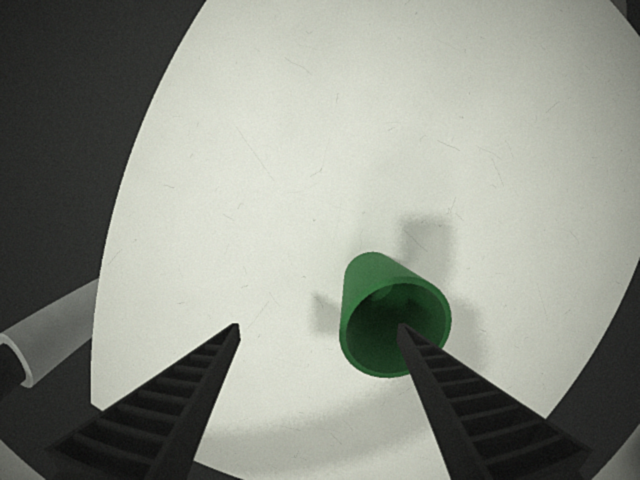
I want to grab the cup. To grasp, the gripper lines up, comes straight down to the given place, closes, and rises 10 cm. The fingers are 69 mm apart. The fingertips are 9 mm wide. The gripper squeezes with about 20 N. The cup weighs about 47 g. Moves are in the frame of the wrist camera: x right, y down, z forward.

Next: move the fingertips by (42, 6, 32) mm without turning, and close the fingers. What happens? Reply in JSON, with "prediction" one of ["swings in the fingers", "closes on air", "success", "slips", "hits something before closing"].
{"prediction": "success"}

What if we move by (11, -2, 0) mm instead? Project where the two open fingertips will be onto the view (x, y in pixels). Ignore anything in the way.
(264, 329) and (421, 327)

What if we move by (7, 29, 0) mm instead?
(259, 390) and (408, 388)

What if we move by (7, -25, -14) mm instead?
(245, 280) and (425, 280)

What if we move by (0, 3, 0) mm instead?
(240, 338) and (397, 338)

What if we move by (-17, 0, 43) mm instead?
(231, 308) and (349, 310)

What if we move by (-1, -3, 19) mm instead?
(247, 314) and (385, 315)

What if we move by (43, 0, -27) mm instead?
(344, 358) and (514, 341)

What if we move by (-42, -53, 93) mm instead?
(218, 223) and (309, 222)
